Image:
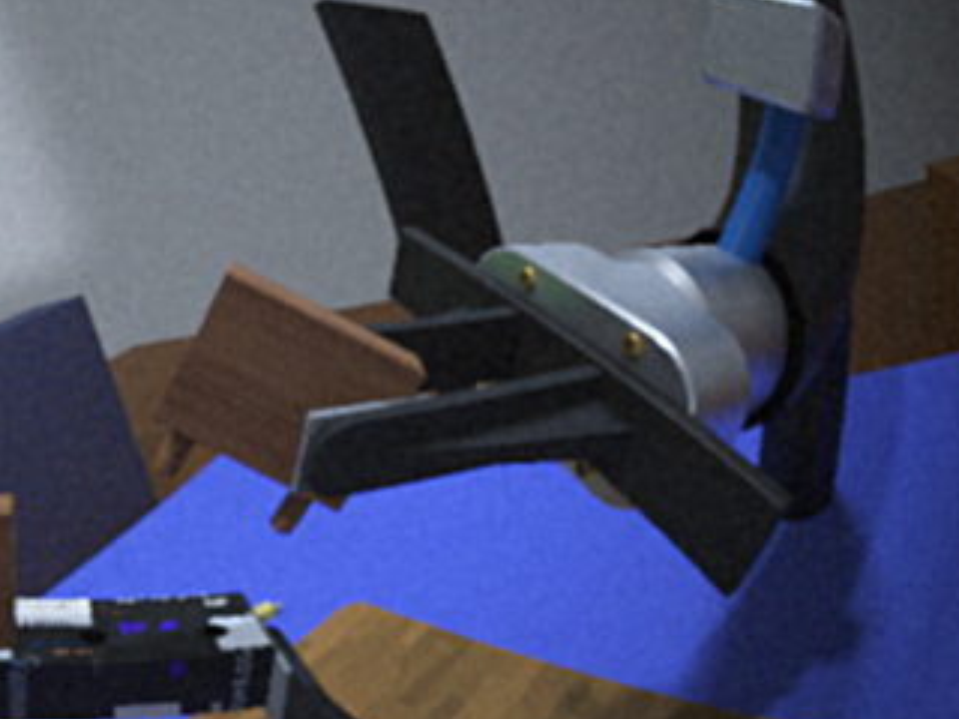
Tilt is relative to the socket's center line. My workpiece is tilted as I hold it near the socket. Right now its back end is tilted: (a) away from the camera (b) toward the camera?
b

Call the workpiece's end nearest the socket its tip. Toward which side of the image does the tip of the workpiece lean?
Left

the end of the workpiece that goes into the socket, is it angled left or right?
left

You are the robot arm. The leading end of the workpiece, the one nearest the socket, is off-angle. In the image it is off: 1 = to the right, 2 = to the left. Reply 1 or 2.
2

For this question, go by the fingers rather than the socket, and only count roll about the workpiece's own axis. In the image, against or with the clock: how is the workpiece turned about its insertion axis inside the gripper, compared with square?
with the clock

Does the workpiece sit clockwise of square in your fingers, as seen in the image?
Yes

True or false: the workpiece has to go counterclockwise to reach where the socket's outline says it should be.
True.

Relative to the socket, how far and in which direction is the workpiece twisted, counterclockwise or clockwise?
It's twisted 19° clockwise.

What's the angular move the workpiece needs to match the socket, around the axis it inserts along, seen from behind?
19 degrees counterclockwise

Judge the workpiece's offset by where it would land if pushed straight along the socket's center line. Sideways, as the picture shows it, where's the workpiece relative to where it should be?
Too far right

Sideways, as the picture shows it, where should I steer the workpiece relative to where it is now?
Further left

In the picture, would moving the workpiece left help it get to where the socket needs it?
Yes
